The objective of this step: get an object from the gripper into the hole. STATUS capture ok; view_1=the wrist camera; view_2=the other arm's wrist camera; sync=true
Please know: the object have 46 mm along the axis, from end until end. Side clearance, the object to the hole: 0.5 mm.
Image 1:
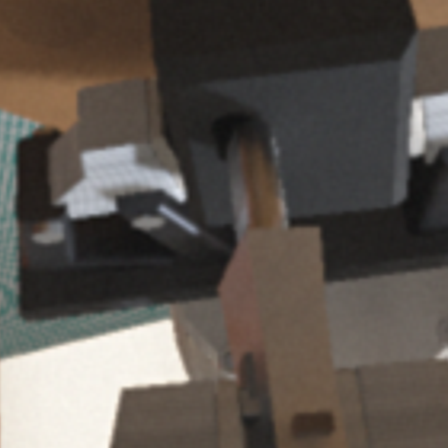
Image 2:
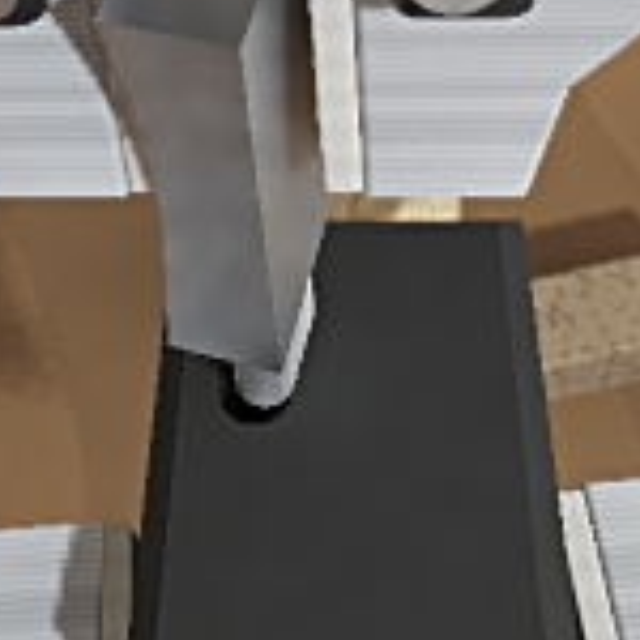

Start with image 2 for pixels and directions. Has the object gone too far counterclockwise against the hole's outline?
No

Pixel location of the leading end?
(276, 345)

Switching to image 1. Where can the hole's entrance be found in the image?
(235, 138)

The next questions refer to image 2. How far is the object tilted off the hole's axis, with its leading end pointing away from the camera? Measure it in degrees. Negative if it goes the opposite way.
5

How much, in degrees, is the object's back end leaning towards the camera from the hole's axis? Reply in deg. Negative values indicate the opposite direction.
5

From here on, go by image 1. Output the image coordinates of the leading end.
(248, 139)

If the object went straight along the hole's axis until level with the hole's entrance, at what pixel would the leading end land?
(248, 134)

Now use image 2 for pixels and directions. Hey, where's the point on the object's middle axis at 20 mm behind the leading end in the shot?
(255, 189)

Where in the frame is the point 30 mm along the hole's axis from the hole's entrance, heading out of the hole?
(218, 72)

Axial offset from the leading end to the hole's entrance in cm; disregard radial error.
0.06 cm

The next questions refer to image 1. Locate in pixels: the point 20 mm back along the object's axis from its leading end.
(274, 316)

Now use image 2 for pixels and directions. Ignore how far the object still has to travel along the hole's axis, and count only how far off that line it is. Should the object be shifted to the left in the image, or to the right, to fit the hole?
It should be shifted to the left.

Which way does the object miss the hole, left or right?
right

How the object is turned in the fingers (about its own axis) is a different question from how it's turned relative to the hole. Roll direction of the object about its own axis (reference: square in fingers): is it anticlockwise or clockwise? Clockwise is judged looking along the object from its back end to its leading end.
Clockwise

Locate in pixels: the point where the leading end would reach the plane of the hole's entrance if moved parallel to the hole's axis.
(276, 350)

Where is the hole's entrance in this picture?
(256, 356)
